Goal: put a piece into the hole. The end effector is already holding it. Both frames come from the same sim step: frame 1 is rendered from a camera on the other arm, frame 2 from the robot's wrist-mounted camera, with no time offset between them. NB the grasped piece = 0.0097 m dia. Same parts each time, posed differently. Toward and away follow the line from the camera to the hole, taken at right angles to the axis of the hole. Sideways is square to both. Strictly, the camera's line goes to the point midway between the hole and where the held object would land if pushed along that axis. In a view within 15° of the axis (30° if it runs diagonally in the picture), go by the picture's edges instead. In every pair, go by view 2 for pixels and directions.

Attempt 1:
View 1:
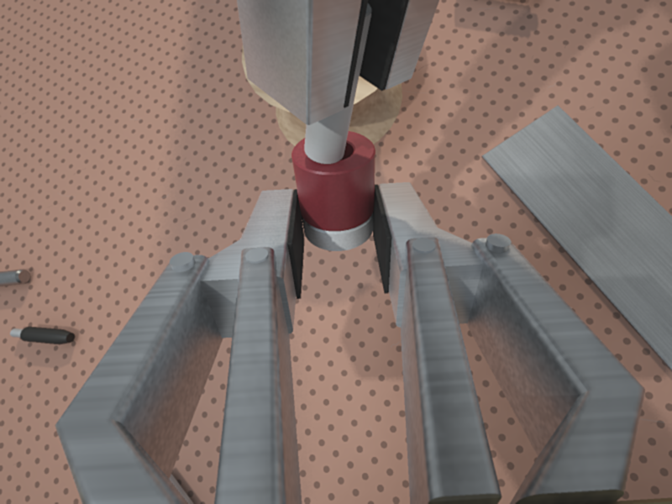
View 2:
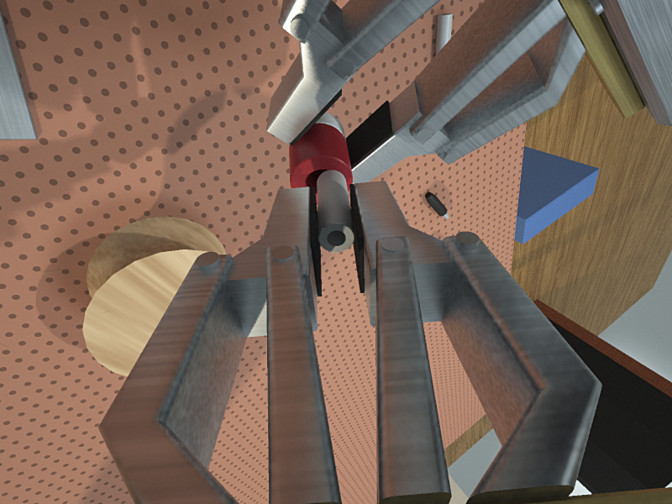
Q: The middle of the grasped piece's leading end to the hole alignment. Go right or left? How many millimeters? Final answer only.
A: left, 3.2 mm

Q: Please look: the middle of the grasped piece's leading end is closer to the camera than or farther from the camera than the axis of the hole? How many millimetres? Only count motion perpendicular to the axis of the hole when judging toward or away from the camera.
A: closer, 0.2 mm

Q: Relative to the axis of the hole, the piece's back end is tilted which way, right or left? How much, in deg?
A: left, 1.5 deg

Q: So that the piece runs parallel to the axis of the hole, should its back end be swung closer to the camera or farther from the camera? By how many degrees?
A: farther, 14.2 deg

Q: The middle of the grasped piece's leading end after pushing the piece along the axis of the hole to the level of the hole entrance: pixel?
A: [331, 180]

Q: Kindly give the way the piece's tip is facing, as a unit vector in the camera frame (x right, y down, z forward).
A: [-0.06, -0.63, 0.78]

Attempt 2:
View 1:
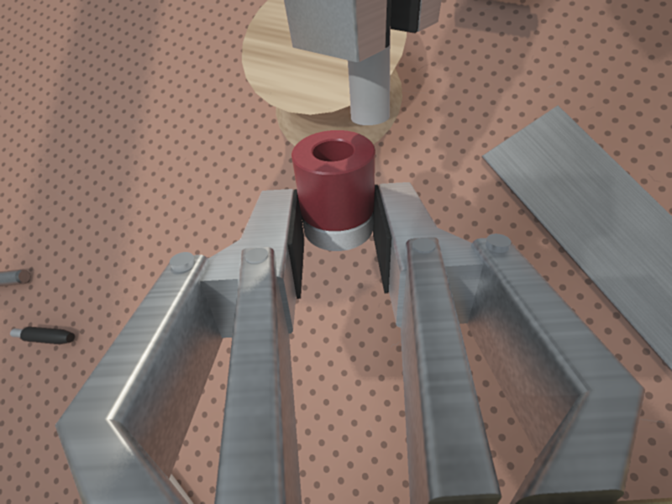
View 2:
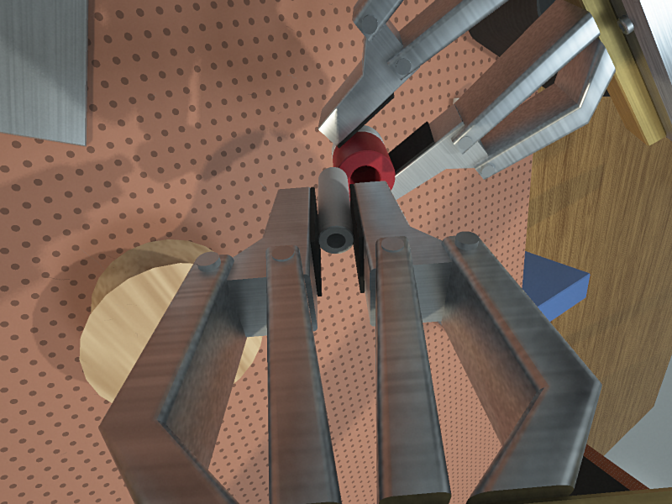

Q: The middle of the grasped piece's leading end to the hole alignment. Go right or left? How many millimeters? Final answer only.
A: right, 10.8 mm

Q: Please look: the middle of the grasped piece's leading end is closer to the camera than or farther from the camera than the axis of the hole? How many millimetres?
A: closer, 4.6 mm

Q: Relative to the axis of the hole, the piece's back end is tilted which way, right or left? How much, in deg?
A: left, 1.6 deg

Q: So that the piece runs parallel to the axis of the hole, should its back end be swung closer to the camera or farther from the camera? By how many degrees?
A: closer, 3.3 deg

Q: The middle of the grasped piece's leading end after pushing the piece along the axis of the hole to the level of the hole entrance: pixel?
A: [332, 173]

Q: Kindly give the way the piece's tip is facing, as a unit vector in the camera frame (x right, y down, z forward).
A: [-0.04, -0.67, 0.74]

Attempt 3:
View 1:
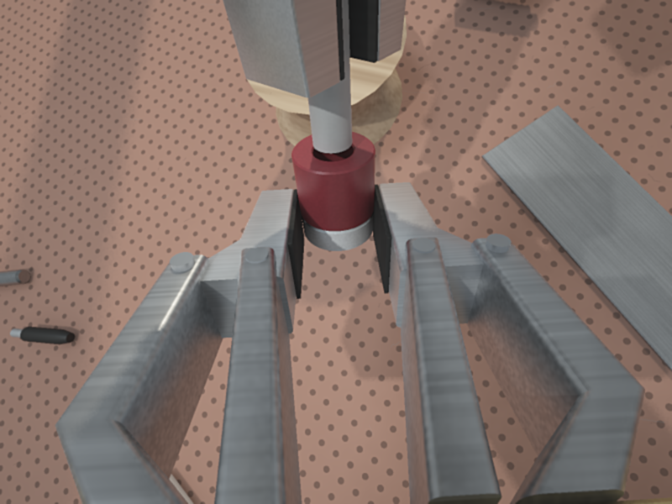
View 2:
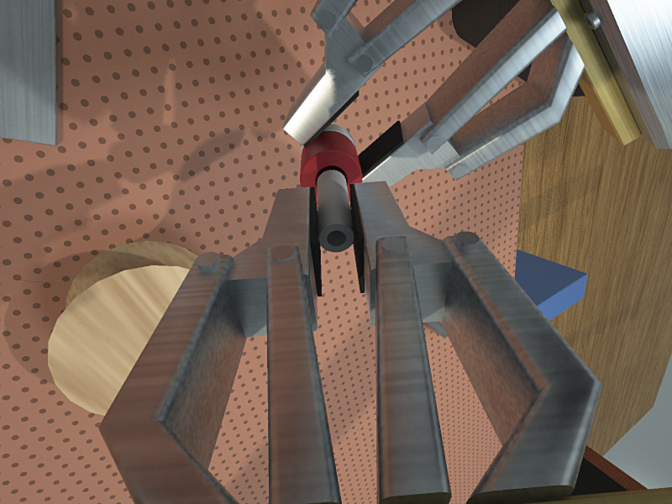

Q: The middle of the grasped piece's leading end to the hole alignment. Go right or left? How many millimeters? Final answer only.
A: 0.0 mm

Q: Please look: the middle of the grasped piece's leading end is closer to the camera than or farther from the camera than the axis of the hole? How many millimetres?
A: 0.0 mm

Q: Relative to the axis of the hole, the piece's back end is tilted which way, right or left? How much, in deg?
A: 0.0 deg

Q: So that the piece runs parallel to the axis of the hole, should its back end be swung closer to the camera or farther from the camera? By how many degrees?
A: 0.0 deg

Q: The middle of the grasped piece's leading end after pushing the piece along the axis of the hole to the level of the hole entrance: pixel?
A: [331, 181]

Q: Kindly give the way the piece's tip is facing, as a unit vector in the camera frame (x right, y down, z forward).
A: [-0.06, -0.63, 0.78]

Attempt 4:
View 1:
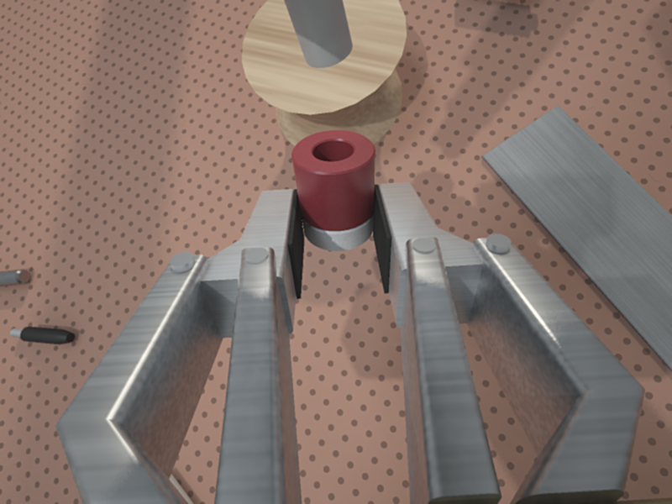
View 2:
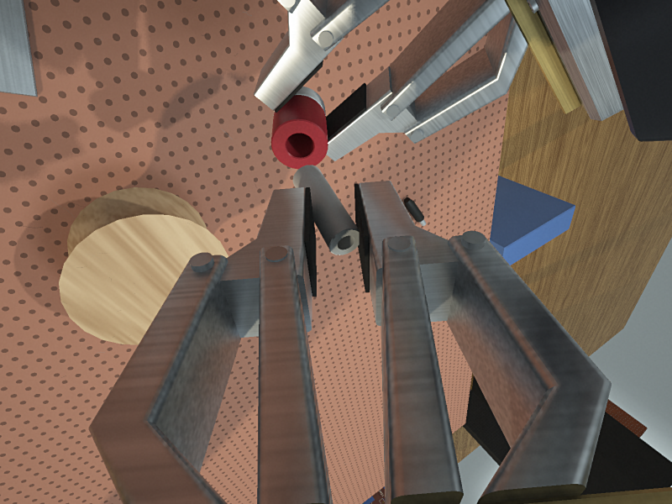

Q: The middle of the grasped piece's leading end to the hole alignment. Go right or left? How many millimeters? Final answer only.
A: left, 2.5 mm

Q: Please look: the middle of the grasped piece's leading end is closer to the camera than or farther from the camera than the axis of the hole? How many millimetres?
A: closer, 3.6 mm

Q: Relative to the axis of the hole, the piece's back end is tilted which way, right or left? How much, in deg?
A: right, 18.8 deg

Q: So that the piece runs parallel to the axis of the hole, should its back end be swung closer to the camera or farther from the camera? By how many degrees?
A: farther, 2.7 deg

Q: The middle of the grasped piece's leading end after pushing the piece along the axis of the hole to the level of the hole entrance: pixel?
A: [306, 137]

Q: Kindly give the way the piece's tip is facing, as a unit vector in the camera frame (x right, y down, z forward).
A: [-0.39, -0.69, 0.61]

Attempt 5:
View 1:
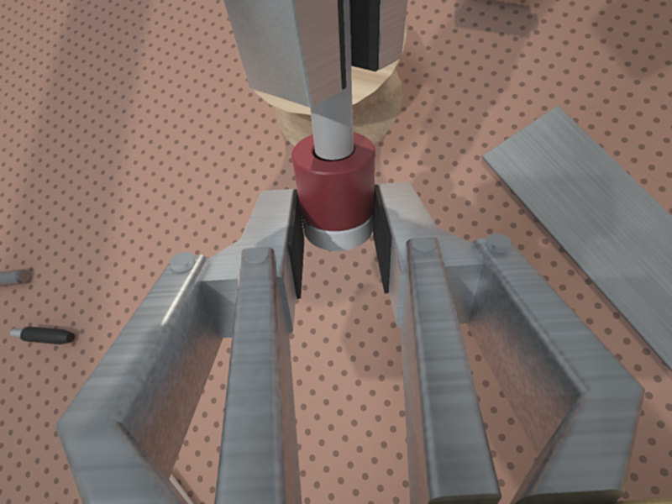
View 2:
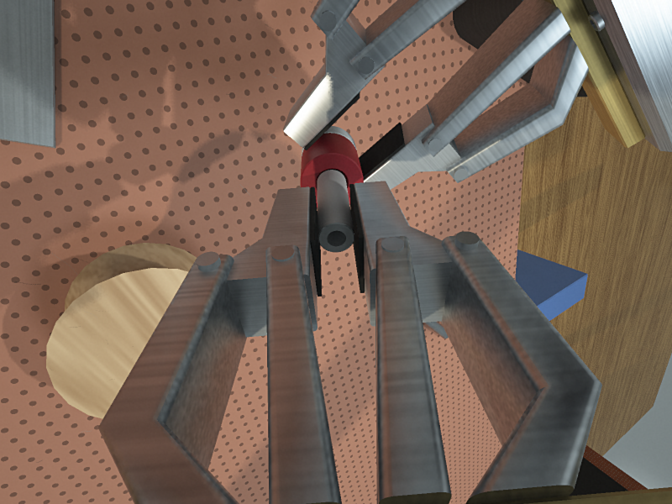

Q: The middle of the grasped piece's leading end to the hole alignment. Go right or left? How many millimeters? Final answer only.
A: right, 0.2 mm

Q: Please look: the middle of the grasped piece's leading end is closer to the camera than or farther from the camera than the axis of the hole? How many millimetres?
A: closer, 0.3 mm

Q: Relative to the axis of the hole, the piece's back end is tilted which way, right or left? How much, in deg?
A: 0.0 deg

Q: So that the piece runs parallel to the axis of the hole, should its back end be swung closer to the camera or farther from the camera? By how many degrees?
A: closer, 0.1 deg

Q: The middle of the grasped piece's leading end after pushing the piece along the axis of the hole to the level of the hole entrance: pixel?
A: [331, 183]

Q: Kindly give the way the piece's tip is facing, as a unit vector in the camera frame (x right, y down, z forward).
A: [-0.06, -0.63, 0.78]

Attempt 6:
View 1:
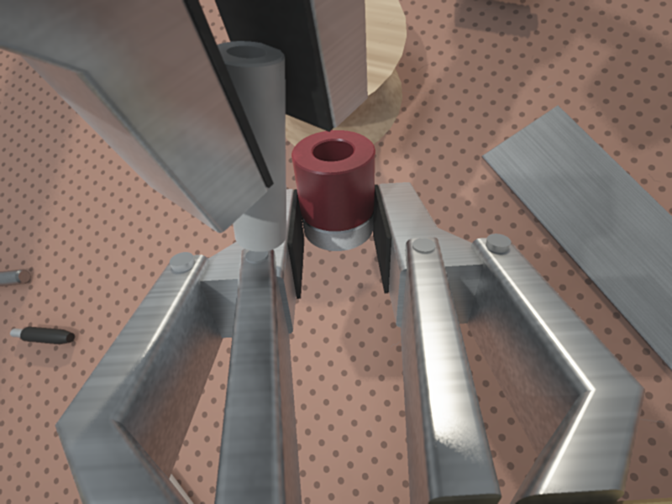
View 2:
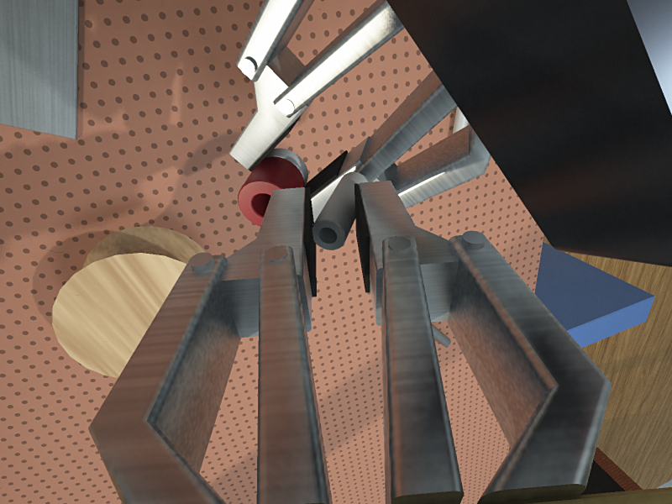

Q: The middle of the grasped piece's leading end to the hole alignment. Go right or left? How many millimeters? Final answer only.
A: left, 26.0 mm

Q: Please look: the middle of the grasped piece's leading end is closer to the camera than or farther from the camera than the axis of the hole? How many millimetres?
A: closer, 22.3 mm

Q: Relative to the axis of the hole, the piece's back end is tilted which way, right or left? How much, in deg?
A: left, 8.2 deg

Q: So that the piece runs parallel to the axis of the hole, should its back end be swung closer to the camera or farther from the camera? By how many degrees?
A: farther, 2.2 deg

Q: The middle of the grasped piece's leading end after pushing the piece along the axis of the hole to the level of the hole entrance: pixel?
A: [354, 184]

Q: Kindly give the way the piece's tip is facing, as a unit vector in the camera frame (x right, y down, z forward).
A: [0.25, -0.58, 0.77]
